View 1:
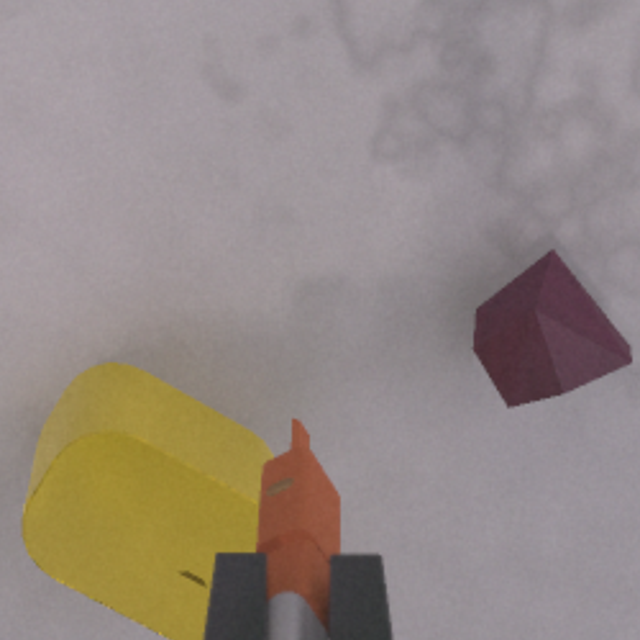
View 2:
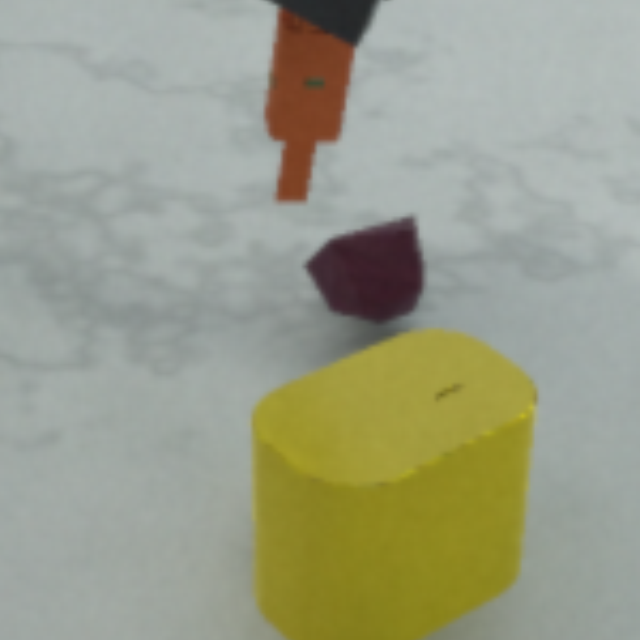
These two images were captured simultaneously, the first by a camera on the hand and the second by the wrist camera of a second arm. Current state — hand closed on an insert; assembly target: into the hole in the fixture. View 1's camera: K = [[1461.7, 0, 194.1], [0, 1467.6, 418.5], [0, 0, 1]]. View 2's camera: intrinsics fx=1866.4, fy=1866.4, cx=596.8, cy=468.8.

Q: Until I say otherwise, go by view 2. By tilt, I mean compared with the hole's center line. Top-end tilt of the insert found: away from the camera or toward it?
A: The top end is tilted 9° toward the camera.

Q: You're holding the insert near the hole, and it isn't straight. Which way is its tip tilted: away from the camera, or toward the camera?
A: away

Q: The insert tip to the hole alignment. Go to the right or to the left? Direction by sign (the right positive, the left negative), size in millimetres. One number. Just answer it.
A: 23

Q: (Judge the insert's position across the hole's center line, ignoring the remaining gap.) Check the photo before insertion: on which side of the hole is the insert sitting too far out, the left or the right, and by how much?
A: The left, 23 mm

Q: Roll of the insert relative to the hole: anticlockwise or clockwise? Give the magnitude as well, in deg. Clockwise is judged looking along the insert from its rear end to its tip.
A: clockwise, 28°

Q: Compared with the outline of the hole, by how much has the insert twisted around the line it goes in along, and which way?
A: Clockwise, 28°.

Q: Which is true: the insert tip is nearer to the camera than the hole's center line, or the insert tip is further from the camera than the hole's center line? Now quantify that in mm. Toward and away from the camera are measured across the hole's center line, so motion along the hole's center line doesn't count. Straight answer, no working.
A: further, 23 mm

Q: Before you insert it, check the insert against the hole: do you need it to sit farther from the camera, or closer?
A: Closer

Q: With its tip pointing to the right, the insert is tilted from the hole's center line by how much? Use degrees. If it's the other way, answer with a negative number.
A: -7

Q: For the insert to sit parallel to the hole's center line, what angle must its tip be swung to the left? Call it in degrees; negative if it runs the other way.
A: -7
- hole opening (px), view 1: [193, 577]
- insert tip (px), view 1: [302, 429]
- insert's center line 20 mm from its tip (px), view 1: [300, 512]
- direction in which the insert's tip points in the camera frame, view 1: [0.08, -0.49, 0.87]
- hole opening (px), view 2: [447, 391]
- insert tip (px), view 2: [290, 201]
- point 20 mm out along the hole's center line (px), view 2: [454, 271]
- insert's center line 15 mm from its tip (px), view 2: [303, 118]
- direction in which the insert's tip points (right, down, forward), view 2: [-0.24, 0.66, 0.71]
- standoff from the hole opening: 16 mm
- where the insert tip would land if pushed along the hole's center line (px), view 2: [290, 295]
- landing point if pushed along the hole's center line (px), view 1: [291, 391]

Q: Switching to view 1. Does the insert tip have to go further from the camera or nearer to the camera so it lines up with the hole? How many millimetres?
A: further, 27 mm

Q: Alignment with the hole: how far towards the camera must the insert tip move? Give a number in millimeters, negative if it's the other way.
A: -27
